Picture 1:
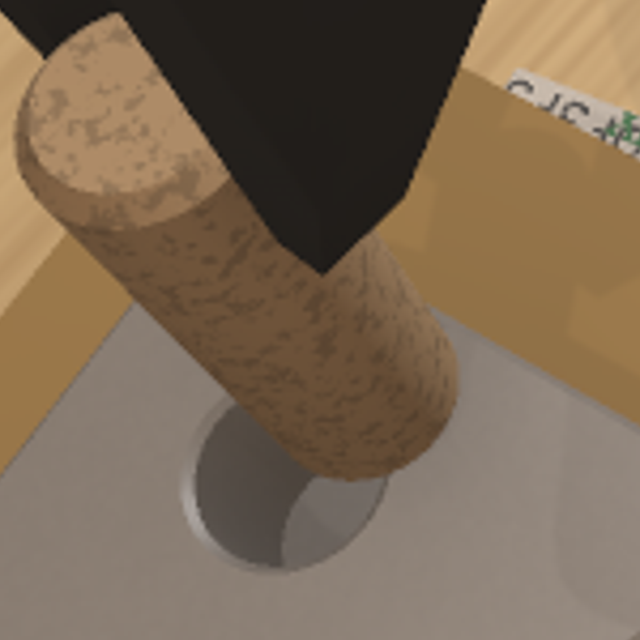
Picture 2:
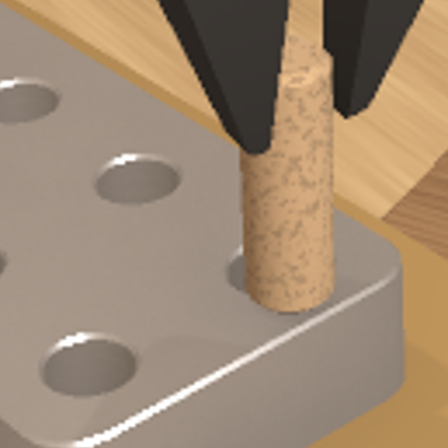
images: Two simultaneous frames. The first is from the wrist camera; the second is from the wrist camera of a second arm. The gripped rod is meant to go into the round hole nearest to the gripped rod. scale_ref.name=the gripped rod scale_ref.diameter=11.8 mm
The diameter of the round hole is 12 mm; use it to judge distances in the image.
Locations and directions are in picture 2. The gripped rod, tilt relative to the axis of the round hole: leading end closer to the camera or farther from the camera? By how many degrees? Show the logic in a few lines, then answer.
Leading end at (290, 291)
30 mm back along its center line: (284, 97)
If it were straight, that would be at (277, 95)
The difference has a component of 2.7 px closer to the camera
At about 4.18 px/mm, that's 2.7 / 4.18 = 0.6 mm
Its back end leans asin(0.6 / 30) = 1° that way, so its leading end points farther from the camera
Answer: 1° farther
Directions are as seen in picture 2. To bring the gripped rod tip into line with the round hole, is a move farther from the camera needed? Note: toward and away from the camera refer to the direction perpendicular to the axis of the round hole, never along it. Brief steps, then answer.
Picture 2: leading end at (290, 291), round hole at (271, 267)
Picture 1: leading end at (370, 395), round hole at (286, 467)
Let g be the gap along the axis, d the offset away from picture 2's camera, and s the offset to the right in picture 2
s ≈ 2.2 mm
In picture 2 it looks -3.3 mm out along the axis: 0.82 g + 0.58 d = -3.3
In picture 1 it looks -6.5 mm across the axis (down is positive): 0.87 d - 0.5 s = -6.5
Solving: g = 0.4 mm, d = -6.2 mm
Answer: yes
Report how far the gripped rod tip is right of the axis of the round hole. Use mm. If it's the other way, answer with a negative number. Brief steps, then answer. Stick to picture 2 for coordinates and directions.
Leading end at (290, 291), round hole at (271, 267)
Gap along the axis ≈ 0.3 mm
Pushed straight in, it lands at (290, 293)
Its miss has a component of 16.7 px right
Scale that way ≈ 7.47 px/mm
Offset = 16.7 / 7.47 = 2.2 mm
Answer: 2.2
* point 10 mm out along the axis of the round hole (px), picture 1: (223, 413)
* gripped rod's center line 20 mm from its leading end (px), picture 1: (255, 255)
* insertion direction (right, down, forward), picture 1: [0.12, 0.41, 0.91]
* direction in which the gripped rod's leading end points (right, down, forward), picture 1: [0.11, 0.44, 0.89]
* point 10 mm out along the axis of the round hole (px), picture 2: (267, 205)
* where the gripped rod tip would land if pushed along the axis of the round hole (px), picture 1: (371, 397)
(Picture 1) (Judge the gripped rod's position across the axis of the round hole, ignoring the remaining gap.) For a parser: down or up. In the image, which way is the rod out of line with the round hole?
up
